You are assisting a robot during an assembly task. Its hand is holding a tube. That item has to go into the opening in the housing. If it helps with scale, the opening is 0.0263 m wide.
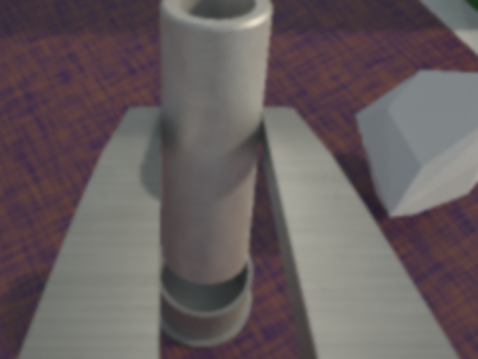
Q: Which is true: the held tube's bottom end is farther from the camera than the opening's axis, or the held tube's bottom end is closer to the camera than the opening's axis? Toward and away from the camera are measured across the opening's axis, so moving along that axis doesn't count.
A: closer
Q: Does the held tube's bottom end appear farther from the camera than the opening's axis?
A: no
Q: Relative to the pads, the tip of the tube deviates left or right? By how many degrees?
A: 0°
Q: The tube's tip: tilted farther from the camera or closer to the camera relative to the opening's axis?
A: closer
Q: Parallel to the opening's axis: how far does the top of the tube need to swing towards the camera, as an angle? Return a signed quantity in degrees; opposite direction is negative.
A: 21
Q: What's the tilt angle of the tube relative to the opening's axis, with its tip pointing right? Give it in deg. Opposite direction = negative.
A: 3
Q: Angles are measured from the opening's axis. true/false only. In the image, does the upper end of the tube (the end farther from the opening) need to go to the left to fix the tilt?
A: false
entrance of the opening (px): (203, 268)
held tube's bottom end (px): (204, 251)
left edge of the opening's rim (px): (159, 261)
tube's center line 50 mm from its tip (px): (211, 96)
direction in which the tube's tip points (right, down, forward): [0.01, 0.82, 0.58]
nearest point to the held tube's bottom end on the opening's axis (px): (206, 244)
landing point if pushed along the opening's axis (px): (201, 273)
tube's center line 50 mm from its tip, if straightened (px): (216, 155)
